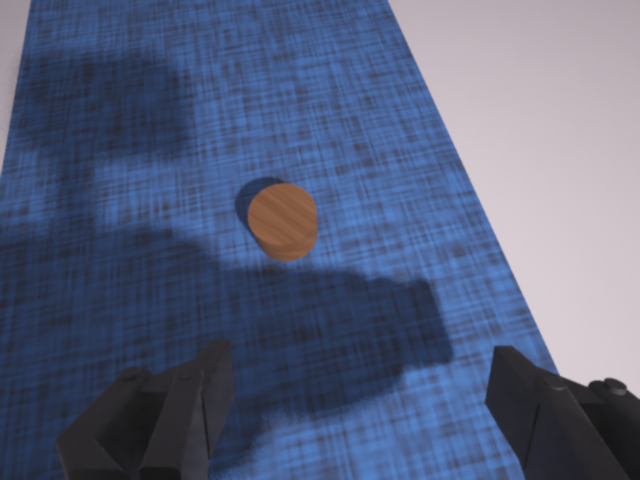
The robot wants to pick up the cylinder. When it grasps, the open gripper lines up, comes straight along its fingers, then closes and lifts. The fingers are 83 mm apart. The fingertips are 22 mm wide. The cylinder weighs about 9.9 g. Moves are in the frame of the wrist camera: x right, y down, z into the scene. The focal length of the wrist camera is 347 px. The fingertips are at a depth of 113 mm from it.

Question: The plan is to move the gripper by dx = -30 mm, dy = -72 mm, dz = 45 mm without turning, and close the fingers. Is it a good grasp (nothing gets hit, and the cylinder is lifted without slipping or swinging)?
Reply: No.

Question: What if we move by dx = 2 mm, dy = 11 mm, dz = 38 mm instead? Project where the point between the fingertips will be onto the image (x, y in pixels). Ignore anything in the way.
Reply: (354, 365)

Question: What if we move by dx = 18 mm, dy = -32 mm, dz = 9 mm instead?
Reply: (408, 270)
